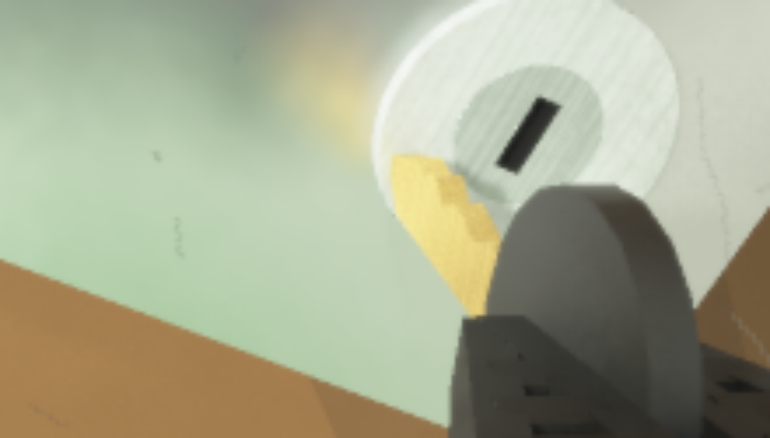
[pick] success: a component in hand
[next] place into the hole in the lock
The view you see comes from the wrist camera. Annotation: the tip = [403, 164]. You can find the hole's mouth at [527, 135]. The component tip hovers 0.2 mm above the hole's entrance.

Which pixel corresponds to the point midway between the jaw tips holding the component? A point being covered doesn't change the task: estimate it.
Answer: [539, 350]

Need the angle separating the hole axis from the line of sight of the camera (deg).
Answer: 31

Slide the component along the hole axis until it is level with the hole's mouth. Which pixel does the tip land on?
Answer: [403, 163]

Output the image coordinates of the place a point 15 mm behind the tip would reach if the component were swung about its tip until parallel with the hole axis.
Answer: [461, 238]

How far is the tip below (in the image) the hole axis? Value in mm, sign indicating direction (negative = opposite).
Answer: 2.6

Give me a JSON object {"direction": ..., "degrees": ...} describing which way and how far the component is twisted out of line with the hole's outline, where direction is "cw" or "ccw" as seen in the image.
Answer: {"direction": "ccw", "degrees": 23}

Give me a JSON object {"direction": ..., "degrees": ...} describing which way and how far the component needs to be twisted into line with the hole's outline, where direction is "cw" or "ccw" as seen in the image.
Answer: {"direction": "cw", "degrees": 23}

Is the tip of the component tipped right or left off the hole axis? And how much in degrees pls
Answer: 0°

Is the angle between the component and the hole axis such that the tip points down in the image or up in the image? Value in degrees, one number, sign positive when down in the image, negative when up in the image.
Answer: 0
